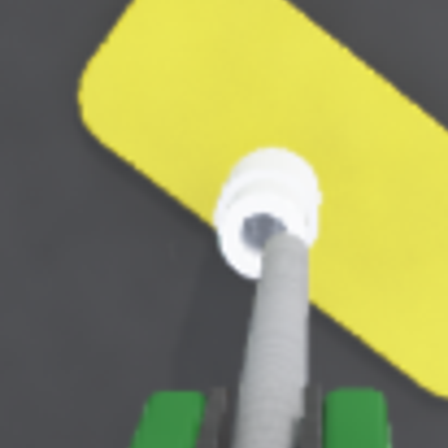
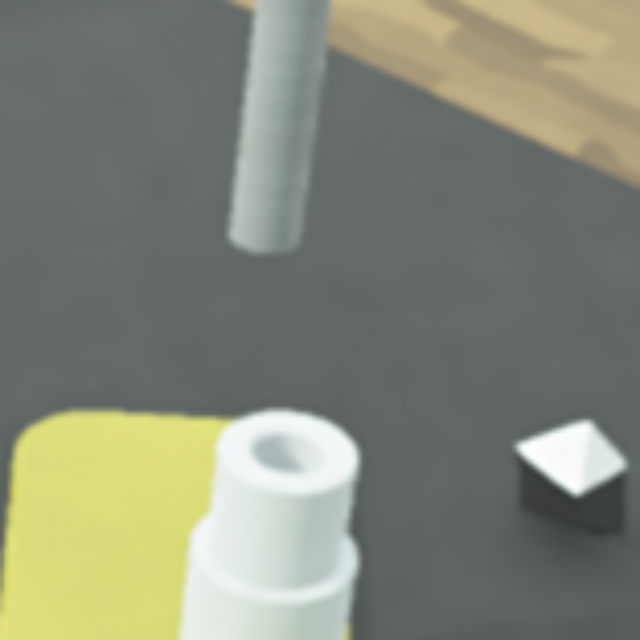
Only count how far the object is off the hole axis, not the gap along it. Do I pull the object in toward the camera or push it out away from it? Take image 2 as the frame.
Pull it in toward the camera, 1 mm.
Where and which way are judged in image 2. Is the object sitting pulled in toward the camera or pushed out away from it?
Pushed out away from the camera, 1 mm.
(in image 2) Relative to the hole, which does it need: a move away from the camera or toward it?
toward
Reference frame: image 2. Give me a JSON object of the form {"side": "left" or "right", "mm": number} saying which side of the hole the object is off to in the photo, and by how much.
{"side": "left", "mm": 6}
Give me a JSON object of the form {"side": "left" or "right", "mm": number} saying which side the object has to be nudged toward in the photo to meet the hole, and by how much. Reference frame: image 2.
{"side": "right", "mm": 6}
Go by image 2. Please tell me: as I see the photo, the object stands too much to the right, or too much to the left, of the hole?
Too much to the left
